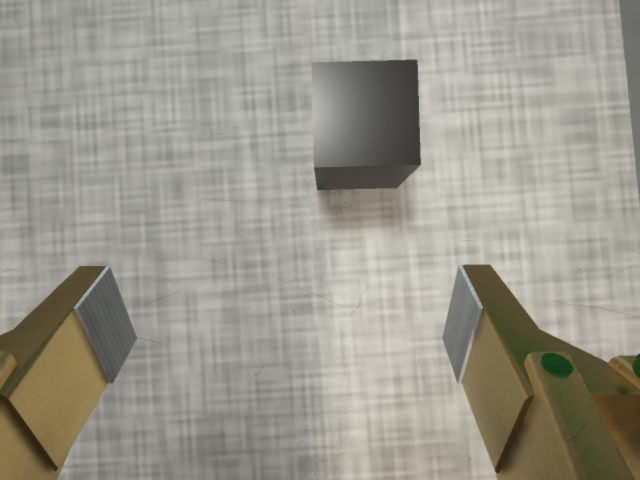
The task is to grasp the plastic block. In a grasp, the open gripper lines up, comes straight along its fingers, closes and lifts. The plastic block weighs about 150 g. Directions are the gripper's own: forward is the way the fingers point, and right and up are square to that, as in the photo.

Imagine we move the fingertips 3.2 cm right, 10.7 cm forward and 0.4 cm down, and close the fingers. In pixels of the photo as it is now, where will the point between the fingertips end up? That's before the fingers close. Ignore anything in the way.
(371, 160)

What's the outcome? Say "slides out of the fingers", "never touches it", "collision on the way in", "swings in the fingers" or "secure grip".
secure grip
